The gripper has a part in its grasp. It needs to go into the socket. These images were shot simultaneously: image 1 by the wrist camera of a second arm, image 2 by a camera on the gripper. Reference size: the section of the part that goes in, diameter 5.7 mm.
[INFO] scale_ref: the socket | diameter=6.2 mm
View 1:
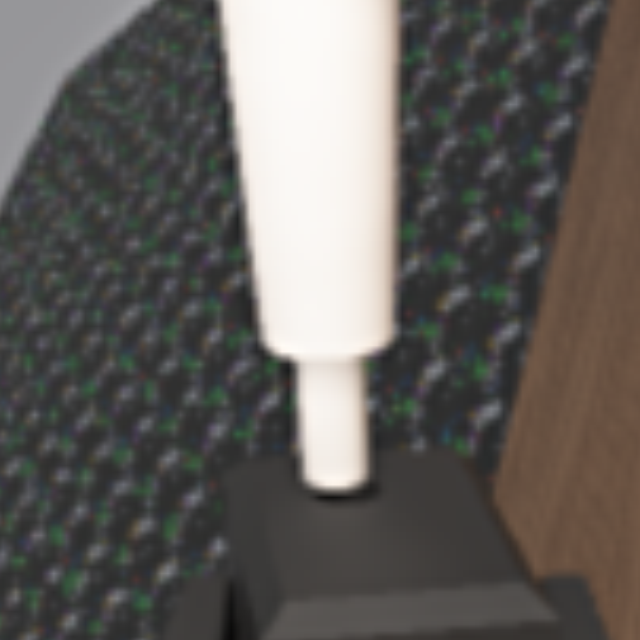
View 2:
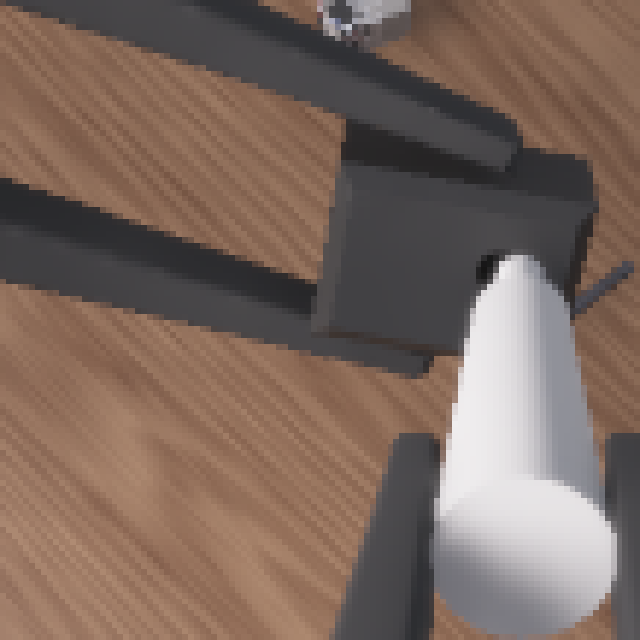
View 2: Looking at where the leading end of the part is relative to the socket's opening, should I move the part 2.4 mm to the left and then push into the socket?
Not yet. Tilt the part's back end 3 deg further from the camera, pivoting on its tip. Then make that move, and guide it straight in.
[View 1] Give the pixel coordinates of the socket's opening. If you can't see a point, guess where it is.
(346, 489)
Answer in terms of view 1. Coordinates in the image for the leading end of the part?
(336, 473)
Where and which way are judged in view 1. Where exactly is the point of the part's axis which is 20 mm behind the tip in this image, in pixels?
(324, 259)
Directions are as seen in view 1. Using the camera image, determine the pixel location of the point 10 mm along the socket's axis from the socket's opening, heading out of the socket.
(345, 382)
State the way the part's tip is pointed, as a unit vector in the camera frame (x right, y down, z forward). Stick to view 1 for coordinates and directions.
[0.04, 0.85, 0.53]
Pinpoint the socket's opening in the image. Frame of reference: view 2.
(500, 274)
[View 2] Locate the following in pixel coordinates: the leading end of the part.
(520, 276)
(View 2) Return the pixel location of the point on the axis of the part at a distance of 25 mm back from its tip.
(521, 362)
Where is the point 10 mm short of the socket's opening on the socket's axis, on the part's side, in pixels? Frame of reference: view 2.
(502, 310)
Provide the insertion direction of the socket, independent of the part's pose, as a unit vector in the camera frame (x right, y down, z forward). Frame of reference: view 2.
[-0.05, -0.52, 0.85]
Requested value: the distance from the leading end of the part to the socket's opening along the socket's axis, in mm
0.5
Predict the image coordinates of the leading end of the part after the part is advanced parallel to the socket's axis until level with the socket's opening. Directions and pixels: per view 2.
(520, 274)
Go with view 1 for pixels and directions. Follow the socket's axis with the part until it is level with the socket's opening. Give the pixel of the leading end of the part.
(336, 478)
